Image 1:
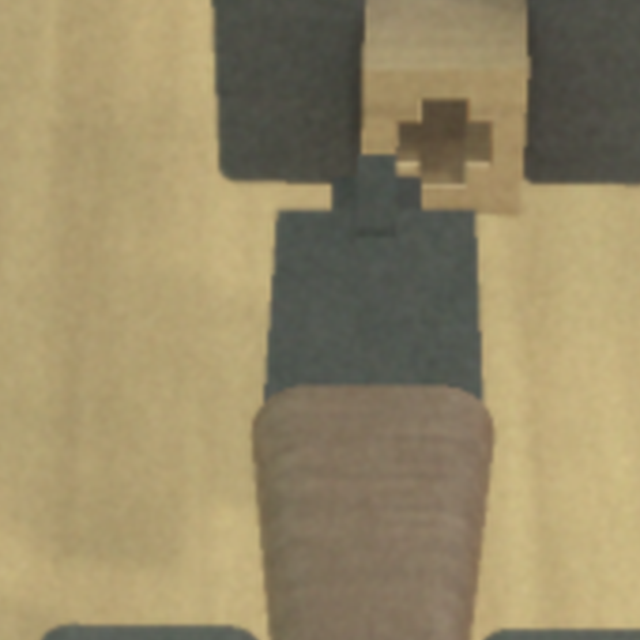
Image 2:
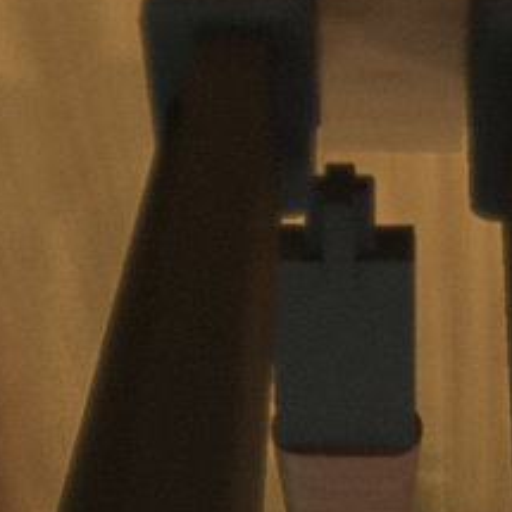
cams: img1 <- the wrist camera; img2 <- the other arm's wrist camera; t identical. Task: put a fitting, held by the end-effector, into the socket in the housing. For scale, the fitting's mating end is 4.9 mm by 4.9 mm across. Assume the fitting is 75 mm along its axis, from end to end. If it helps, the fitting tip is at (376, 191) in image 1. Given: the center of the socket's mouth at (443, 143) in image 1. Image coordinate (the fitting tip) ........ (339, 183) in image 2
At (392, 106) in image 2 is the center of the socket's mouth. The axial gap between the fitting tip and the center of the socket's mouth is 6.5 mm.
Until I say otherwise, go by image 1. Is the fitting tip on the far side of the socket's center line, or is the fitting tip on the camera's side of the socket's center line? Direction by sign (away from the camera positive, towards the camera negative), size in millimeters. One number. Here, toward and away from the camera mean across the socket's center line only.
-1

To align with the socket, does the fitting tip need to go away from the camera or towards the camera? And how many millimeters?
1 mm away

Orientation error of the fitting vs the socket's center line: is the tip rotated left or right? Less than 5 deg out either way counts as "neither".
neither

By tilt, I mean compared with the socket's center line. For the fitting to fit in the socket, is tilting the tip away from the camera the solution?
No

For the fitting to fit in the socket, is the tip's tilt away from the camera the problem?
Yes
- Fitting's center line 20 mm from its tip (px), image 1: (373, 386)
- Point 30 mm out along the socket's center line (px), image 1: (440, 454)
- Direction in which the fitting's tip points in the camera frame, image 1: [0.06, -0.66, 0.74]
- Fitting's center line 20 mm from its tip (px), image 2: (345, 385)
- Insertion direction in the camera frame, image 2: [-0.03, -0.81, -0.58]
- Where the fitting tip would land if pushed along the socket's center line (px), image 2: (338, 112)
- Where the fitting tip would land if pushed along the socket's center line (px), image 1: (378, 131)

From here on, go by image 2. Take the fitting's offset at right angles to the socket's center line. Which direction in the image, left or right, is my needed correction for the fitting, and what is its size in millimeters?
Right, 4 mm
